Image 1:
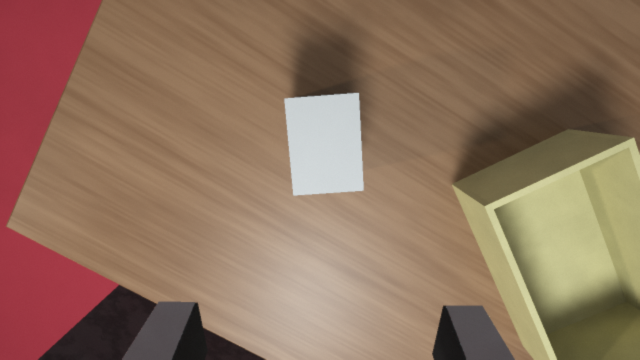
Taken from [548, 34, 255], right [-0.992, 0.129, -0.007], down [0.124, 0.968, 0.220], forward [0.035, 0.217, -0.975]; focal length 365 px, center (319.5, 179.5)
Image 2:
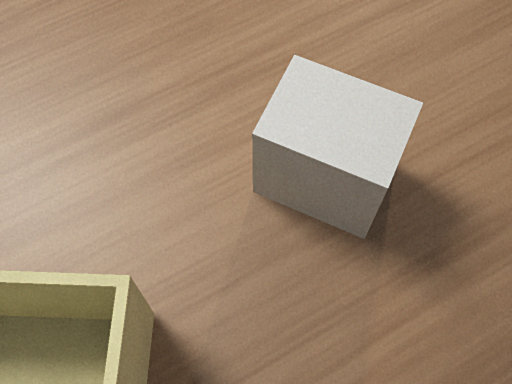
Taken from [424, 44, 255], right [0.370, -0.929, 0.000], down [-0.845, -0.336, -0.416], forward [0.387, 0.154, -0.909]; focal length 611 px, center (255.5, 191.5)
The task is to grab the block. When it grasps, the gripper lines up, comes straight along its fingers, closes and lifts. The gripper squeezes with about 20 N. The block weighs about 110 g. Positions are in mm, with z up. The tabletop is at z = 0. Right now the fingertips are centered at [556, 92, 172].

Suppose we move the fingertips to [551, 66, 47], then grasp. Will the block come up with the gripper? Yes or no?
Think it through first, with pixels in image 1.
Open fingertips: [272, 154] and [376, 155]
Their height above the table: 47 mm
Way in: clear.
The fingers overlap it by 9 mm from their tips.
Width at the pads: 41 mm
Once gripped, the pads press on it head-on.
Weight: about 110 g
Center of mass: [324, 140]
The pads can hold that.
Answer: Yes

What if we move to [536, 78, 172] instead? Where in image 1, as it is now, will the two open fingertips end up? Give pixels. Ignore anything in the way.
[272, 269] and [516, 272]

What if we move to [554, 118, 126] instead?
[258, 315] and [410, 317]

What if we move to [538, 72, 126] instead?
[282, 198] and [446, 200]
